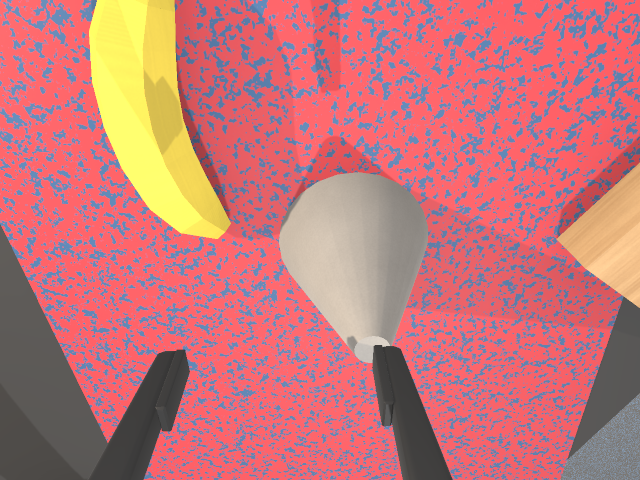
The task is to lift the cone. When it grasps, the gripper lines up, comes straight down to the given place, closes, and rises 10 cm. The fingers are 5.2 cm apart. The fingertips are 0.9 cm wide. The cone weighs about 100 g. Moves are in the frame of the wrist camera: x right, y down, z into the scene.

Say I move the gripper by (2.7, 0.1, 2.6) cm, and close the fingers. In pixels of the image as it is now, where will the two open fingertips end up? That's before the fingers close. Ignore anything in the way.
(289, 342) and (441, 339)

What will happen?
It's held firmly, and lifts cleanly.
